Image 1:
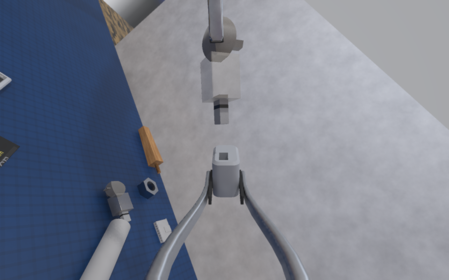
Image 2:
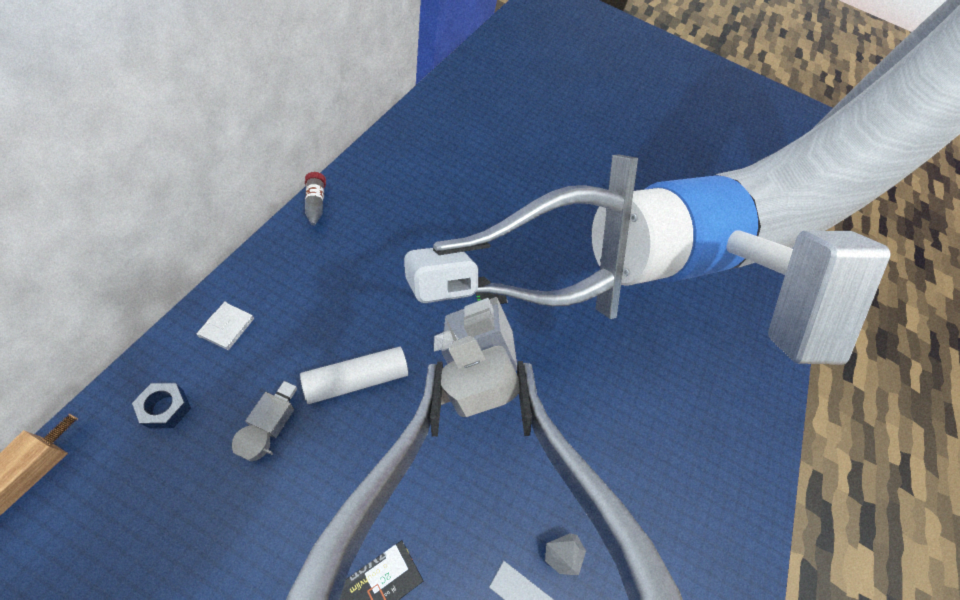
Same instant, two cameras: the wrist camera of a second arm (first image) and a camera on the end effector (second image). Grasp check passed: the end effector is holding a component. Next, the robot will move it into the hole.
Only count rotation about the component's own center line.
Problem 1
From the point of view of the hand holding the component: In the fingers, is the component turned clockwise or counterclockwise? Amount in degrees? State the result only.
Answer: Counterclockwise, 22.4 deg
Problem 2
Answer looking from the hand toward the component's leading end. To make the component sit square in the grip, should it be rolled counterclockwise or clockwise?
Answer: Clockwise
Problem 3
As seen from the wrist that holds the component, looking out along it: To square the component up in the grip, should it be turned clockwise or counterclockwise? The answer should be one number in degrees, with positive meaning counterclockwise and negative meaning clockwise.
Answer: -22.4
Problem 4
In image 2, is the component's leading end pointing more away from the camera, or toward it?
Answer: Away
